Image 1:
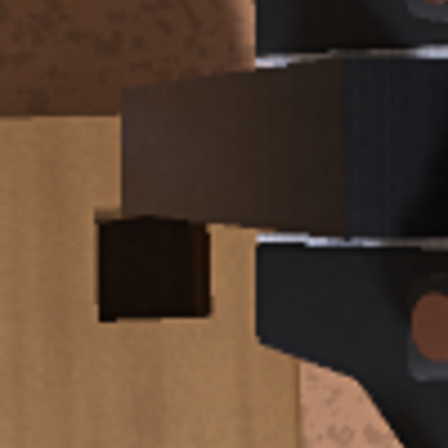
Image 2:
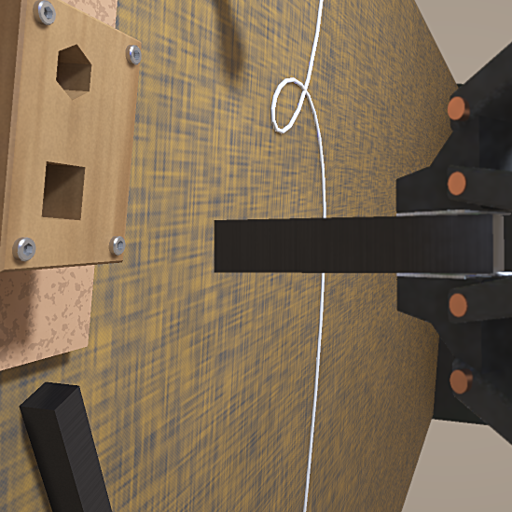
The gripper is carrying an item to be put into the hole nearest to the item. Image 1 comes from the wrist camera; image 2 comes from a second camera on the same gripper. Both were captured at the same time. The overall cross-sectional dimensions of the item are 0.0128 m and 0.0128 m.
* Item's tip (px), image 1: (180, 149)
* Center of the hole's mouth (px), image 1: (153, 262)
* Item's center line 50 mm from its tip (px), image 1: (338, 148)
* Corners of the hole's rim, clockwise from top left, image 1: (94, 208), (208, 203), (212, 316), (97, 322)
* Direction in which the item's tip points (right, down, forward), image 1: [-0.36, 0.03, 0.93]
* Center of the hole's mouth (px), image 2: (64, 192)
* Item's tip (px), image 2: (229, 246)
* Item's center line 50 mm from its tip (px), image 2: (416, 244)
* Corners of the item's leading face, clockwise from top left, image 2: (213, 220), (244, 221), (244, 270), (213, 272)
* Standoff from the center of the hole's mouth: 46.2 mm
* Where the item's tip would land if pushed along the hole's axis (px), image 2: (59, 230)
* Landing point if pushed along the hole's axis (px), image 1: (155, 183)
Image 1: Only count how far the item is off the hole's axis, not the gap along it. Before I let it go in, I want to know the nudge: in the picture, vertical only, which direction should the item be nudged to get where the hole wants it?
Down
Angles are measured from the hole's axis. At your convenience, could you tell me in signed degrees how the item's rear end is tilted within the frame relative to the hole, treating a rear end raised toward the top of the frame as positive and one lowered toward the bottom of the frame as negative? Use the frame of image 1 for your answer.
-5°
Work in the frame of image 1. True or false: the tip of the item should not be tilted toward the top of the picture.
True
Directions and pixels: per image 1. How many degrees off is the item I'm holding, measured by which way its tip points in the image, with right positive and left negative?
-11°
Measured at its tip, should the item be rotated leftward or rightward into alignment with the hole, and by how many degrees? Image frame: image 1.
Rightward, 11°
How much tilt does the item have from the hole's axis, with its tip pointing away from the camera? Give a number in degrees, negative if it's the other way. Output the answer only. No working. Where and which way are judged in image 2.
10
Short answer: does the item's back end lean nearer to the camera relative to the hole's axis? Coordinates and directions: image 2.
Yes
